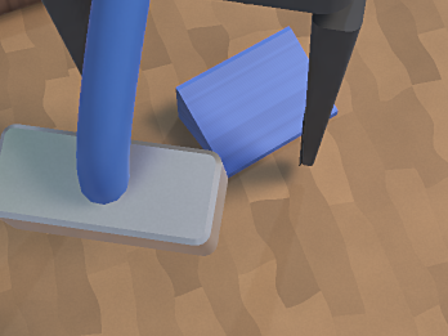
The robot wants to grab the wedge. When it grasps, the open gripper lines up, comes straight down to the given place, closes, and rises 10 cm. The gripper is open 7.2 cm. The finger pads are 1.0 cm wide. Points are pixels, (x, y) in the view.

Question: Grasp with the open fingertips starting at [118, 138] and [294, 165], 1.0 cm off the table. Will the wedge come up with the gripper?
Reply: No.
